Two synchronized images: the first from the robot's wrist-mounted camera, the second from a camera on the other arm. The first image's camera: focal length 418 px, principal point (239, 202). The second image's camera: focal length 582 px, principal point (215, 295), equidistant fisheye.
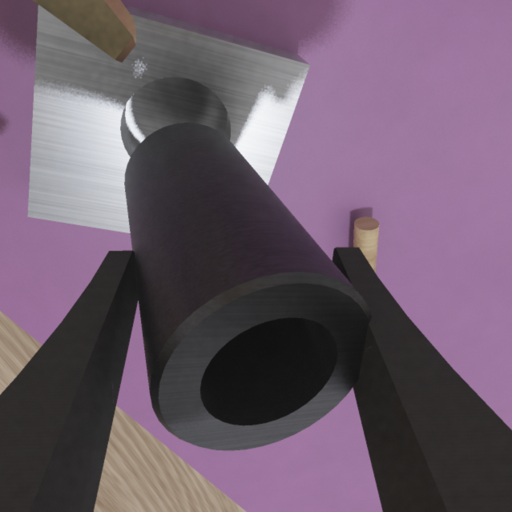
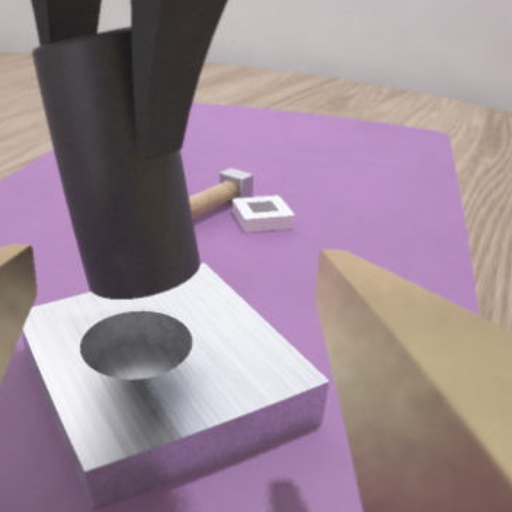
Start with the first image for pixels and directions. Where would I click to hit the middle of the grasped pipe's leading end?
(186, 181)
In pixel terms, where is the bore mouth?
(176, 132)
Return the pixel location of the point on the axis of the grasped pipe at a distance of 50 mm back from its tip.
(240, 303)
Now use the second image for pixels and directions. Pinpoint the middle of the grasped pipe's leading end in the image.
(144, 272)
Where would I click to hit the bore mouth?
(136, 342)
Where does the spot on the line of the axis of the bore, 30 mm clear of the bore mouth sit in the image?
(128, 248)
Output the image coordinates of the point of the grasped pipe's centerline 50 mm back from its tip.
(105, 91)
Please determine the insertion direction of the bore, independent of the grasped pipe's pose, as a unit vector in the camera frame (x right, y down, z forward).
[0.00, 0.85, 0.53]
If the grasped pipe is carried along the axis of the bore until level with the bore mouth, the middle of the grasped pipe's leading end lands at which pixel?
(148, 330)
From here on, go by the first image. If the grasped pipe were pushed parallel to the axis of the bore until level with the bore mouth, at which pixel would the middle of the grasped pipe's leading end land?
(185, 151)
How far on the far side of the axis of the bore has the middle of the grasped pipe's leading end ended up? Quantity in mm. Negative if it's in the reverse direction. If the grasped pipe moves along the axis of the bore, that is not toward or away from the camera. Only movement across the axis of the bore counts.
+6.0
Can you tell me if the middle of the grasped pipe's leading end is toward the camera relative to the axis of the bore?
no
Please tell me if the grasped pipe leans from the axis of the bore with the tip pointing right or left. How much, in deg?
left, 10 degrees
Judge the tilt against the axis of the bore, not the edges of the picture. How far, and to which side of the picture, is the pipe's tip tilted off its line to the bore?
10° to the left
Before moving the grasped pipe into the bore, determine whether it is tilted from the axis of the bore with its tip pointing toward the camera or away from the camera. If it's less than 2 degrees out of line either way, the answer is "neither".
away
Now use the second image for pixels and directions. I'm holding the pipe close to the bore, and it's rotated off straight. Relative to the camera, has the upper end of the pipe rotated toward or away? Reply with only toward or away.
away
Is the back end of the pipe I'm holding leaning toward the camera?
No.
